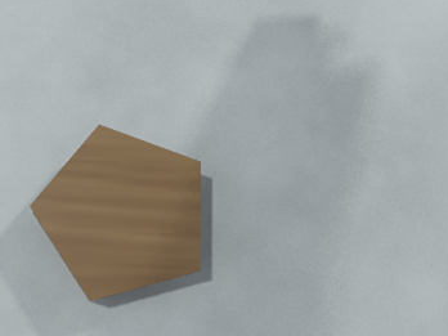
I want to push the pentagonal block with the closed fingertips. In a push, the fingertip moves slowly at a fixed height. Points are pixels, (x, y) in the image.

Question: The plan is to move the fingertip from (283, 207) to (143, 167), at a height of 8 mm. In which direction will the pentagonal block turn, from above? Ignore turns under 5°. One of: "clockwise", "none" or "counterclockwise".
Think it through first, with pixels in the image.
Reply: In the image, it goes mostly left.
The center of mass is at (122, 215).
The push's line passes above the center of mass.
Pushing left, above the center of mass, turns it counterclockwise.
Answer: counterclockwise
